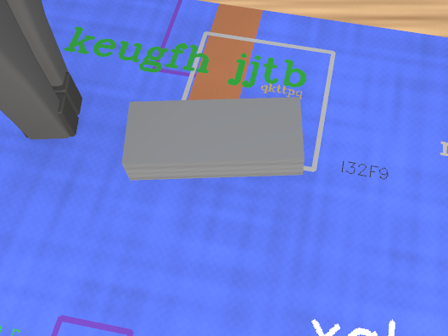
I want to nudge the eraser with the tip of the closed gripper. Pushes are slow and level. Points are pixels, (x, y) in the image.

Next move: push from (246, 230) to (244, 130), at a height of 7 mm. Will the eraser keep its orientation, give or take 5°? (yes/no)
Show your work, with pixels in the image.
In the image, it goes mostly up.
The center of mass is at (215, 138).
The push's line passes right of the center of mass.
Pushing up, right of the center of mass, turns it counterclockwise.
Answer: no
